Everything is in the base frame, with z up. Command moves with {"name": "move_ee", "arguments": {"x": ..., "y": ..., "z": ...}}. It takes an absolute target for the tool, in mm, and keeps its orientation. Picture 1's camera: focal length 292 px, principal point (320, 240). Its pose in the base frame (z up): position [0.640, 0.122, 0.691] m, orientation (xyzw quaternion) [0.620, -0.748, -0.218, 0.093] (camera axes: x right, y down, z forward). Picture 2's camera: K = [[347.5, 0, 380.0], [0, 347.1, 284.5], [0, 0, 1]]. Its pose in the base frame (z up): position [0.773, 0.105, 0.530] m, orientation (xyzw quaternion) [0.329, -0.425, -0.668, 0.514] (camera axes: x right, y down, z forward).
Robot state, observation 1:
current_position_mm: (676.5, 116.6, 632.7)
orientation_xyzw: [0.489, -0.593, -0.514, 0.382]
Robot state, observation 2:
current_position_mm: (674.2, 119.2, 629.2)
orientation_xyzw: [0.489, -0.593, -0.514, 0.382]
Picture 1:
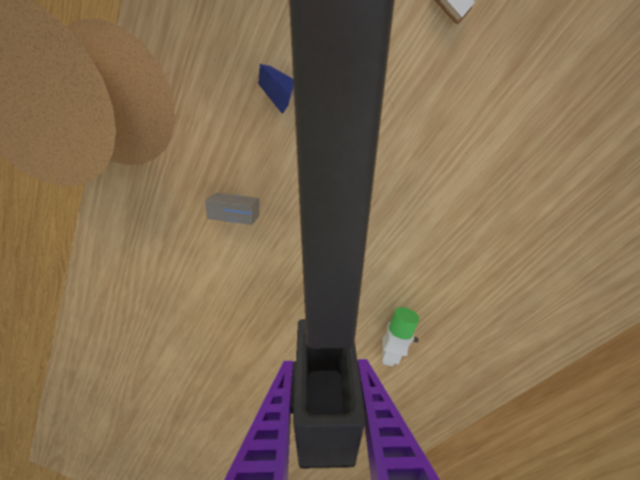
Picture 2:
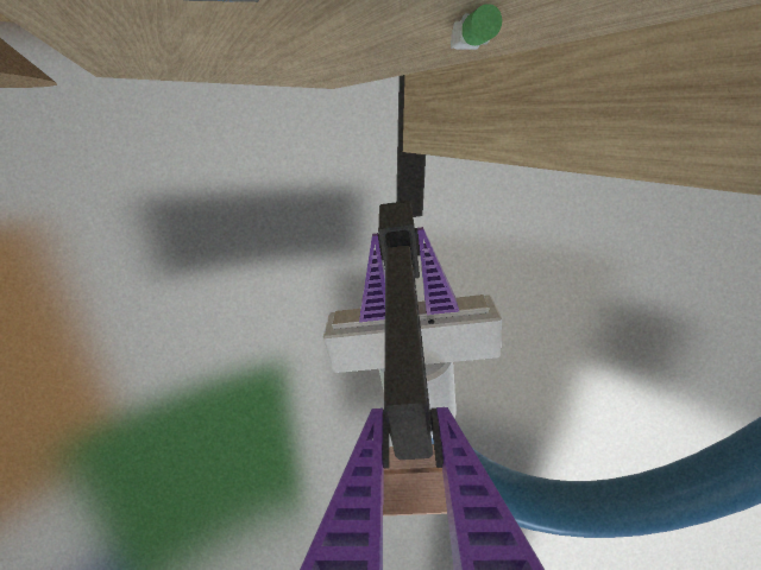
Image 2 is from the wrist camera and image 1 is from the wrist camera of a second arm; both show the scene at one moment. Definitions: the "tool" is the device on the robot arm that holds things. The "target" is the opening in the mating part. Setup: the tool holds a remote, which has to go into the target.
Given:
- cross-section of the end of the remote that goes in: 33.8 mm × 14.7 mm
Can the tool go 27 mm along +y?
{"name": "move_ee", "arguments": {"x": 674.2, "y": 146.2, "z": 629.2}}

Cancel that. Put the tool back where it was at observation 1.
{"name": "move_ee", "arguments": {"x": 676.5, "y": 116.6, "z": 632.7}}

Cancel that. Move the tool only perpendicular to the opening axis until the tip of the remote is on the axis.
{"name": "move_ee", "arguments": {"x": 673.1, "y": 119.0, "z": 634.5}}

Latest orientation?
[0.489, -0.593, -0.514, 0.382]
